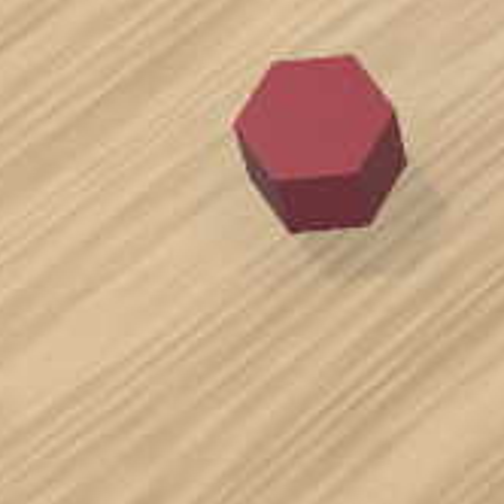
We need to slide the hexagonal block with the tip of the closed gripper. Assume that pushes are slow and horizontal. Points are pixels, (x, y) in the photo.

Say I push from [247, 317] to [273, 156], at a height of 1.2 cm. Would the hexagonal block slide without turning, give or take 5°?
No.

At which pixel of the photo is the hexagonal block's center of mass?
[321, 144]
